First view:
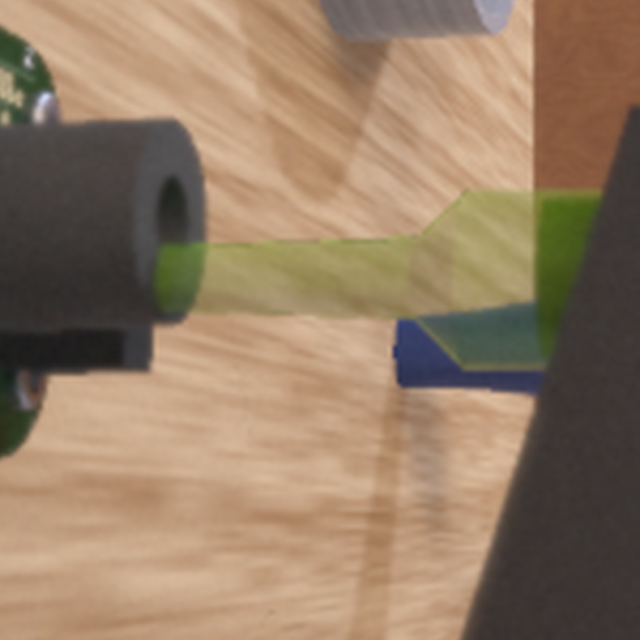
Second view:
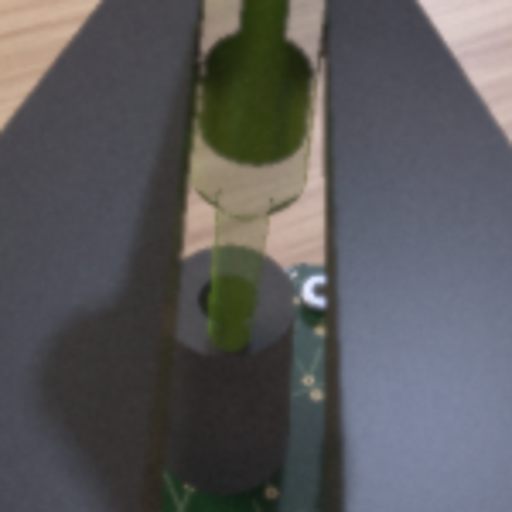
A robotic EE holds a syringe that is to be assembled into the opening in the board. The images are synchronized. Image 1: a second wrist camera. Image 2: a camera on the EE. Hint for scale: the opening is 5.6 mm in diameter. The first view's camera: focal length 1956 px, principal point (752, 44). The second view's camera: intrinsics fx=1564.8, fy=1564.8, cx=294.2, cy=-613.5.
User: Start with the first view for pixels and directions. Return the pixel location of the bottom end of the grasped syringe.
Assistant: (165, 278)

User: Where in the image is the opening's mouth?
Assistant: (172, 221)

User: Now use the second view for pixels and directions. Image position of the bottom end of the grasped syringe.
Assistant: (230, 332)

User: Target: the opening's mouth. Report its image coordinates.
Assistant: (228, 298)

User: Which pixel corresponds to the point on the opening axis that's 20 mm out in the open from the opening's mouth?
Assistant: (234, 118)

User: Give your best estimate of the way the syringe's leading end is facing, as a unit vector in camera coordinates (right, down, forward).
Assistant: [-0.10, 0.96, 0.27]

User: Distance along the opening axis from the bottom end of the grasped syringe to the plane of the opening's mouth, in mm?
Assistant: 0.3 mm

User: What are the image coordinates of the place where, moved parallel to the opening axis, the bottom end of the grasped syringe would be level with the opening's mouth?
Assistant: (229, 334)

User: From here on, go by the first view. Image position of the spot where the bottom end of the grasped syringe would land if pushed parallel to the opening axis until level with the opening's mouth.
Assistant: (161, 278)

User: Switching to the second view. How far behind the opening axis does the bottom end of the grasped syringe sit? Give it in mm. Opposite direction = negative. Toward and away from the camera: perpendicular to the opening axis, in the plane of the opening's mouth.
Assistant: -3.9

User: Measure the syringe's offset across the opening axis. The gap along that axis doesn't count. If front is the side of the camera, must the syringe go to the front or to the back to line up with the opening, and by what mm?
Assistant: To the back, 3.9 mm.

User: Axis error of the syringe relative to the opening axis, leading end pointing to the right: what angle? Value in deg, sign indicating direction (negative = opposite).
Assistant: -3

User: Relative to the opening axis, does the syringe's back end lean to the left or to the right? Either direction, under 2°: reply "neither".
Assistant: Right

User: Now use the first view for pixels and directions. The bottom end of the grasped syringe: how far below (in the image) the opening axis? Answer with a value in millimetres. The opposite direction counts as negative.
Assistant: 3.4

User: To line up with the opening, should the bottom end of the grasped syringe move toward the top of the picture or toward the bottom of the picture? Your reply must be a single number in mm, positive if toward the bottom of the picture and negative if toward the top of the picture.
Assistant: -3.4
